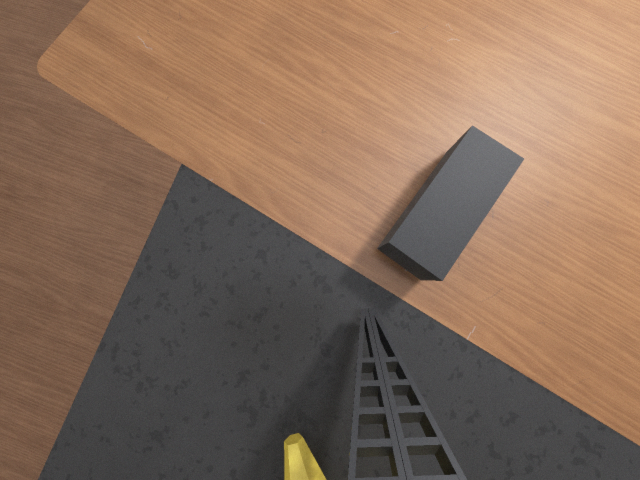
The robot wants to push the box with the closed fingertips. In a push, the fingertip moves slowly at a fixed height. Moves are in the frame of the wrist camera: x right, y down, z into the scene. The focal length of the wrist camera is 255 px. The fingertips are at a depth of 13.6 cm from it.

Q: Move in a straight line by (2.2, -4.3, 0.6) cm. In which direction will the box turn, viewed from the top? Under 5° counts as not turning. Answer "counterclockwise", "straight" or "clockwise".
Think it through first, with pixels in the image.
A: The push goes from (367, 313) to (404, 232).
In the image, it goes mostly up.
The center of mass is at (445, 207). Projected to the push's height, it's at (441, 209).
The push's line passes left of the center of mass.
Pushing up, left of the center of mass, turns it clockwise.
Answer: clockwise
